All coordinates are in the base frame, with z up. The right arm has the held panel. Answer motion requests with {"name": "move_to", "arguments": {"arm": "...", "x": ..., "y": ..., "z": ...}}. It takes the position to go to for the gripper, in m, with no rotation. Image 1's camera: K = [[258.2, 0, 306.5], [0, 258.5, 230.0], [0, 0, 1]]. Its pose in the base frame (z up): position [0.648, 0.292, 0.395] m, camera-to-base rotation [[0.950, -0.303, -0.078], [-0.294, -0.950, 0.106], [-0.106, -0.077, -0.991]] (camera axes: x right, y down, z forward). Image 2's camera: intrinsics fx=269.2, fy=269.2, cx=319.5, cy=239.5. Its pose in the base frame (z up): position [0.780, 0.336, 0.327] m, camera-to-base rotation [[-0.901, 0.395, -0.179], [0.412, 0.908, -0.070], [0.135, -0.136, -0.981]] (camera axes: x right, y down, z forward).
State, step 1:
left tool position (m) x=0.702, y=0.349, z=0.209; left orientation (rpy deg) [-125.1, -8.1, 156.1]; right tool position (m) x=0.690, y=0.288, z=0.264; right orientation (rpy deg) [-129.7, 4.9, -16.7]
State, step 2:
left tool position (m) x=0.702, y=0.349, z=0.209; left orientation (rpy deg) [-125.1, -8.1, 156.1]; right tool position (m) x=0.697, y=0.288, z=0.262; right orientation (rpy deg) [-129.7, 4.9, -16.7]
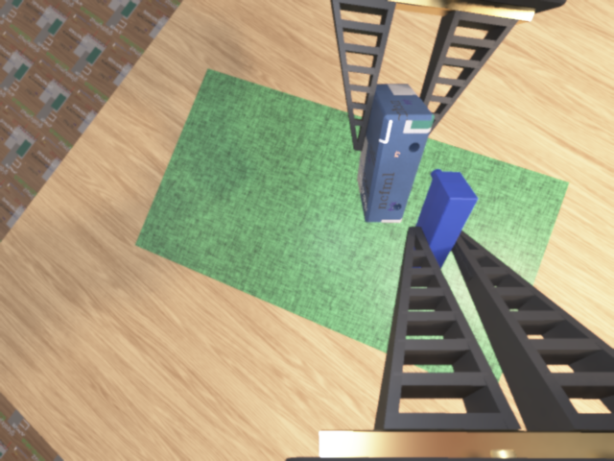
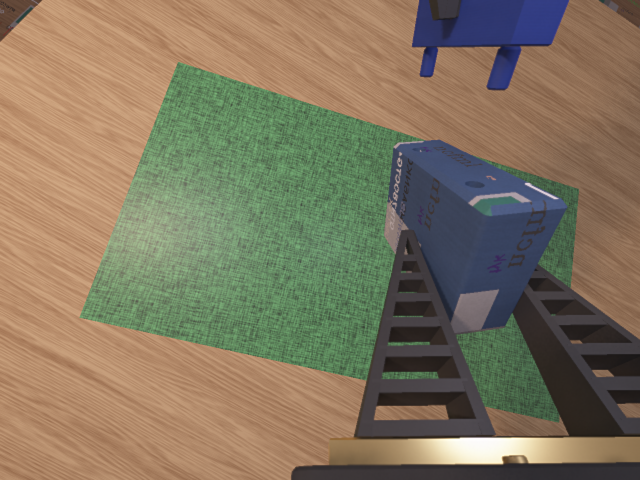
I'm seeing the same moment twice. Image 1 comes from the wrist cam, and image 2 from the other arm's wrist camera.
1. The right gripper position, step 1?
x=0.690, y=0.288, z=0.264
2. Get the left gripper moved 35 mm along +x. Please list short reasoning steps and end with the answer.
Now at x=0.702, y=0.349, z=0.209
Move by x=0.035, y=0.000, z=0.000
x: 0.702 + 0.035 = 0.737
y: 0.349 + 0.000 = 0.349
z: 0.209 + 0.000 = 0.209
=> {"name": "move_to", "arguments": {"arm": "left", "x": 0.737, "y": 0.349, "z": 0.209}}
